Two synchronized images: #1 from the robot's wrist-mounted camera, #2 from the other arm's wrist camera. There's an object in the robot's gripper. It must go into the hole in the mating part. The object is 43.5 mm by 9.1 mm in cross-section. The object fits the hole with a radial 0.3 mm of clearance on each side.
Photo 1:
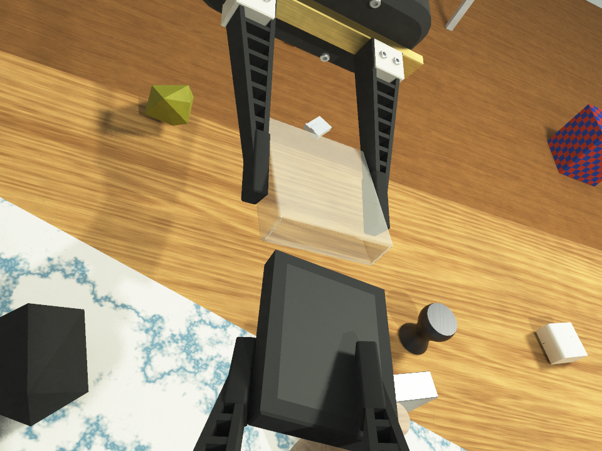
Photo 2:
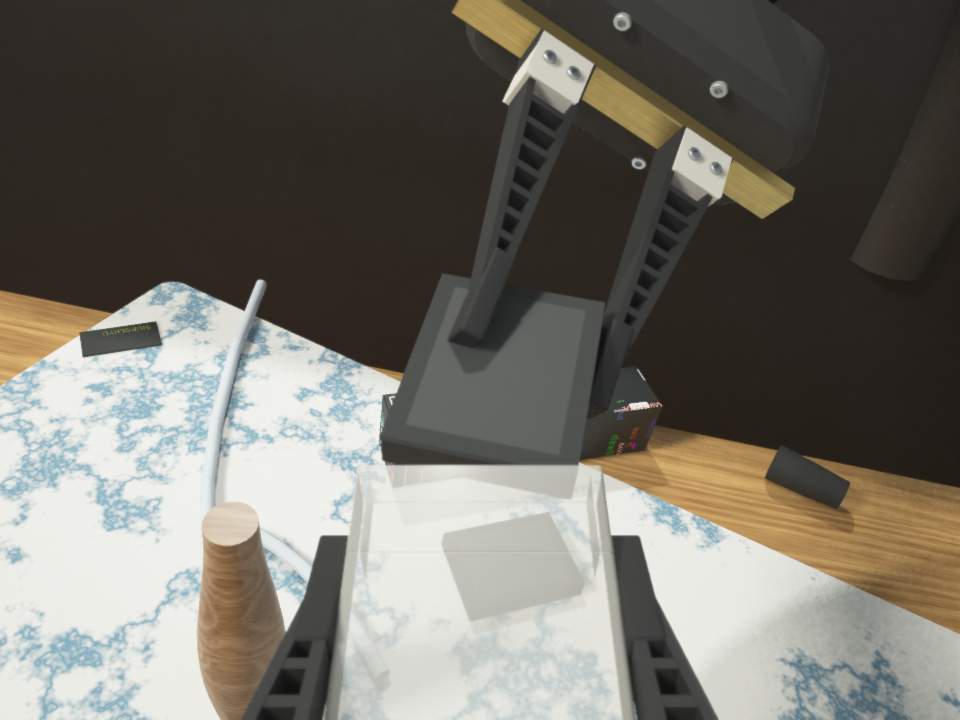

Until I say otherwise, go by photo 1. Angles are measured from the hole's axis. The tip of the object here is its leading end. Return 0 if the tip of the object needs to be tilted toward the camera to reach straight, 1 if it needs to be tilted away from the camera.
0
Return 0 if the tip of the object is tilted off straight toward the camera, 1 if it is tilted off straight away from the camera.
1
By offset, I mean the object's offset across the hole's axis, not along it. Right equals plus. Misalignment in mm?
-3.8 mm
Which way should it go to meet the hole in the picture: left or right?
Right
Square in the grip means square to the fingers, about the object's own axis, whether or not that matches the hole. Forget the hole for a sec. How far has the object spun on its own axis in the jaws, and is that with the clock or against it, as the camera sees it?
27 degrees with the clock
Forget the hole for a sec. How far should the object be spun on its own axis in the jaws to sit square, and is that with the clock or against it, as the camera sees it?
27 degrees against the clock
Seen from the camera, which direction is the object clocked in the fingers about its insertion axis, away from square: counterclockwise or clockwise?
clockwise
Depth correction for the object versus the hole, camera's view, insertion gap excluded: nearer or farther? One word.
nearer
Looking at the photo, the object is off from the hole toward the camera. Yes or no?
No
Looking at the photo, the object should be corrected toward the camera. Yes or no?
Yes
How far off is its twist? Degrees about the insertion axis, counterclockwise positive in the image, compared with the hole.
+3
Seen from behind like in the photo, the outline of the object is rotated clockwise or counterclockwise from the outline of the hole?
counterclockwise
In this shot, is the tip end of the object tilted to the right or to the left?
It's tilted to the right.
